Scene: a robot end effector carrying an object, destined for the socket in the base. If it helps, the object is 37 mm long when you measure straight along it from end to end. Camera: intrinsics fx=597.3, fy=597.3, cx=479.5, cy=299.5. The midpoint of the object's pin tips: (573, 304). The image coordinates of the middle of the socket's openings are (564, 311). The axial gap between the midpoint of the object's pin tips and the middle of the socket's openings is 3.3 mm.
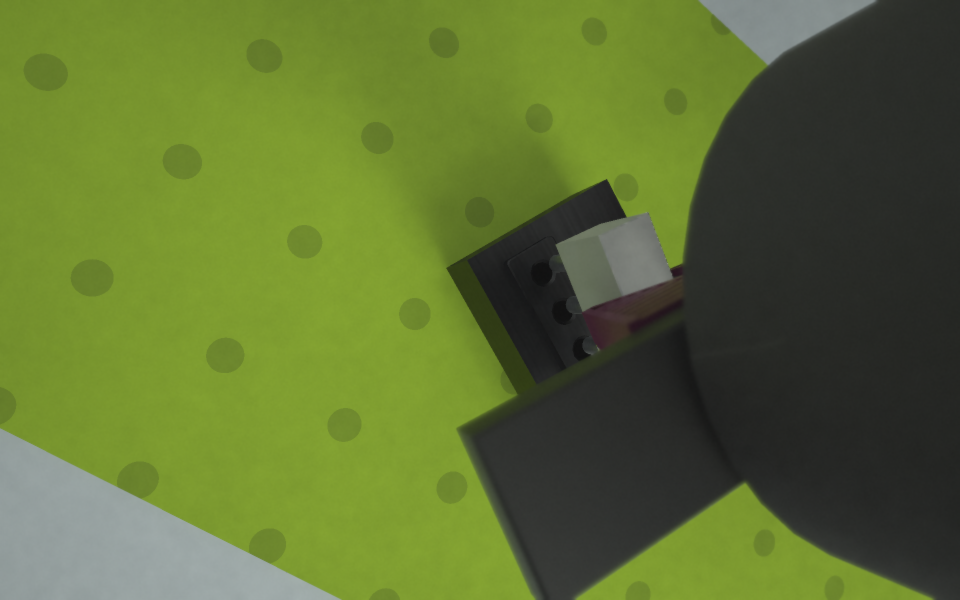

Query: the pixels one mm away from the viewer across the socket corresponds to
3.3

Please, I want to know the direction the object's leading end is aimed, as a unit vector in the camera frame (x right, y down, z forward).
[-0.32, 0.00, 0.95]

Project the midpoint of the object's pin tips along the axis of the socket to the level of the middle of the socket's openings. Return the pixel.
(568, 305)

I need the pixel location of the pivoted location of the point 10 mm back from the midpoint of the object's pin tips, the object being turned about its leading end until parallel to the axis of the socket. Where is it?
(591, 303)

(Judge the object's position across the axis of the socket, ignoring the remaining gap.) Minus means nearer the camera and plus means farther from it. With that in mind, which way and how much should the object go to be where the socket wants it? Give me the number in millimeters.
-1 mm

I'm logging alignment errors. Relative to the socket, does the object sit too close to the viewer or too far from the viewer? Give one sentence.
It sits too far from the viewer.

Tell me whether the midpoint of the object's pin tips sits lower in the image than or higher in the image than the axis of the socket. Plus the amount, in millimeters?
2 mm higher

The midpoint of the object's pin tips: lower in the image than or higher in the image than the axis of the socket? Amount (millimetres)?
2 mm higher

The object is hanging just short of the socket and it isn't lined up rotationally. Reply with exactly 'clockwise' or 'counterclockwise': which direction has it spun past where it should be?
clockwise

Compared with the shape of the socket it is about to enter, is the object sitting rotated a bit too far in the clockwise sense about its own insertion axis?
Yes

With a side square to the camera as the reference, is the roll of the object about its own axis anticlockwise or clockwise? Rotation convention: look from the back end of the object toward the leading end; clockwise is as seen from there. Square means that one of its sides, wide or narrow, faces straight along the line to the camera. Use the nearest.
Anticlockwise

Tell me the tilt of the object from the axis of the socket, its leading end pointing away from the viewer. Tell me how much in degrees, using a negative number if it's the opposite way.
0

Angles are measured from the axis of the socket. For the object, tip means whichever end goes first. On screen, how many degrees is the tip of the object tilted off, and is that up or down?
2°, up
